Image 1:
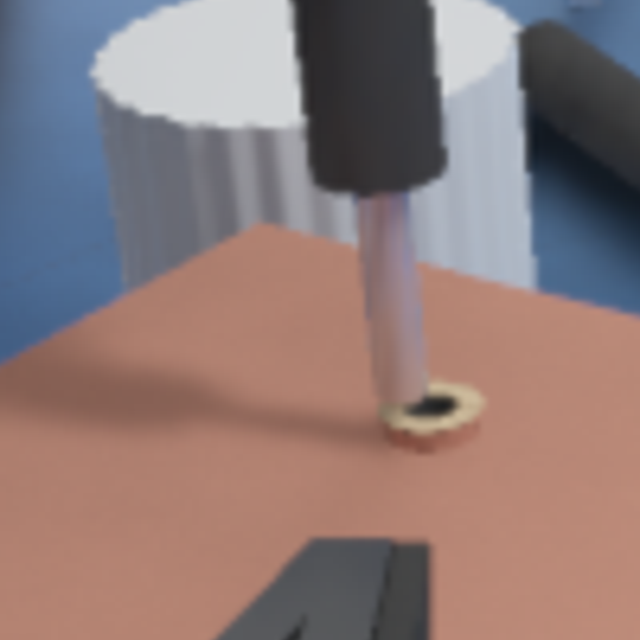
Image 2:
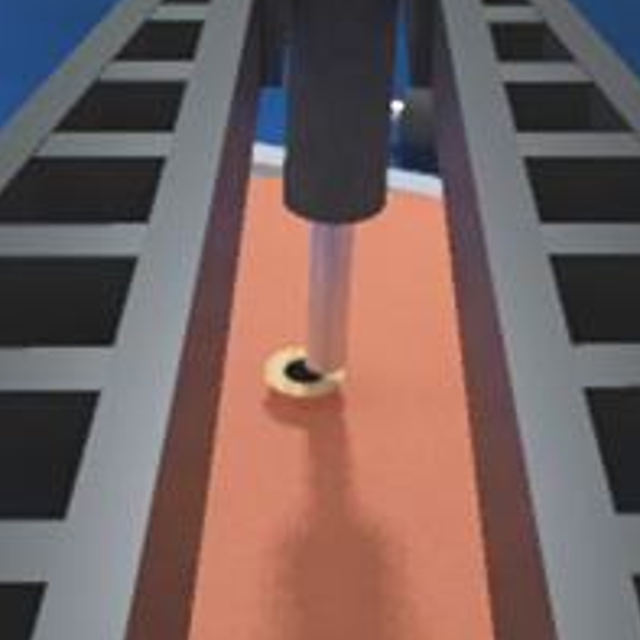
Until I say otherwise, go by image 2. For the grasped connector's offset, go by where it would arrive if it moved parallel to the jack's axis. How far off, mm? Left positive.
-2.0 mm
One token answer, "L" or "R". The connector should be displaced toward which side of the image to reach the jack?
L
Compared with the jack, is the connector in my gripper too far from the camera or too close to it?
It's too close to the camera.
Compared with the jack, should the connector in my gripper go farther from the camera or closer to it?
It should go farther from the camera.
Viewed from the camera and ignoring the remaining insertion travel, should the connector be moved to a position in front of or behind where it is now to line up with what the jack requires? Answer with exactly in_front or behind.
behind
